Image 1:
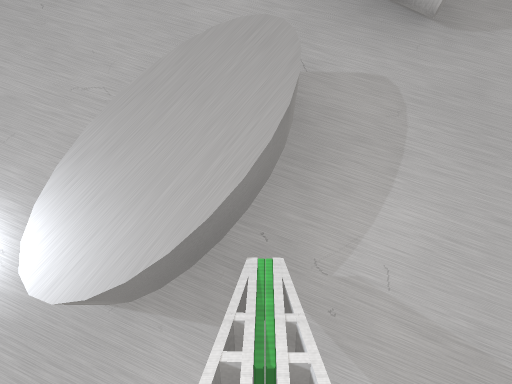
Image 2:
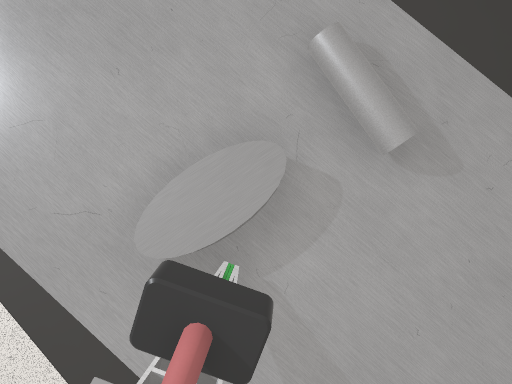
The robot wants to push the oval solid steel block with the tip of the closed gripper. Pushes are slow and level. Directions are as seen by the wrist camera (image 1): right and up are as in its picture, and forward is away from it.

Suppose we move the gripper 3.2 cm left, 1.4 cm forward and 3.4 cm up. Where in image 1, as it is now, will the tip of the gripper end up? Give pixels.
(183, 175)

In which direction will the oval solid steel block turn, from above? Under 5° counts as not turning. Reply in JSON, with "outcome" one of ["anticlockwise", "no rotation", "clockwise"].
{"outcome": "clockwise"}

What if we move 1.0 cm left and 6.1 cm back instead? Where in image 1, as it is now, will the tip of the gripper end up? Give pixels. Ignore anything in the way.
(209, 378)

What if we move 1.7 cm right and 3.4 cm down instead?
(313, 371)
